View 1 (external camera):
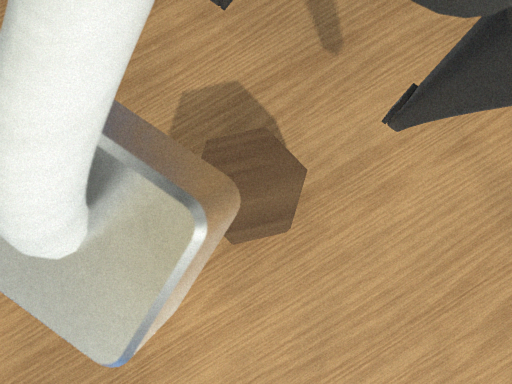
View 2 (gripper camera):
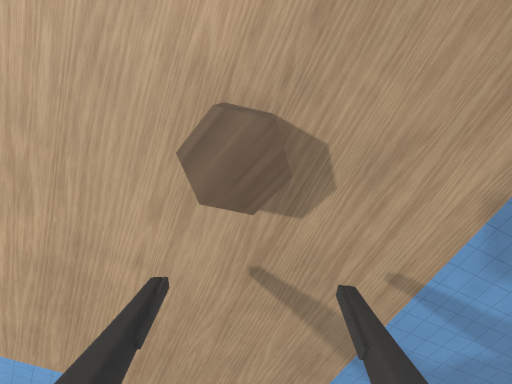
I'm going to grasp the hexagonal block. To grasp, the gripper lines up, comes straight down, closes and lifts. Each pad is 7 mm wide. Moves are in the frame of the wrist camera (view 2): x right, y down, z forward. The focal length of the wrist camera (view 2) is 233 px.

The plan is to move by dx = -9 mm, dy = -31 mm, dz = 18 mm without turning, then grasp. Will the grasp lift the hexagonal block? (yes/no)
no

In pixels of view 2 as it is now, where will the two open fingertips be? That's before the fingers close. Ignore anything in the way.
(164, 213) and (308, 219)

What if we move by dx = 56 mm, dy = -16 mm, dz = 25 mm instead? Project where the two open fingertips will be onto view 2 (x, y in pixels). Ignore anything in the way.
(281, 237) and (418, 243)

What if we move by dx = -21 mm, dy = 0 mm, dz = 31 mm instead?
(154, 262) and (284, 268)

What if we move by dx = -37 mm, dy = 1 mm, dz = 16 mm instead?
(112, 272) and (258, 279)

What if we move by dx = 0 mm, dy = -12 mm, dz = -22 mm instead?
(147, 271) and (356, 281)

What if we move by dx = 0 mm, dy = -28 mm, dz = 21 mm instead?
(182, 218) and (323, 224)

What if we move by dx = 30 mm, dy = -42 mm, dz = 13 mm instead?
(234, 193) and (383, 199)

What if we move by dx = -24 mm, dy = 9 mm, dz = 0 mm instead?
(118, 301) and (285, 309)
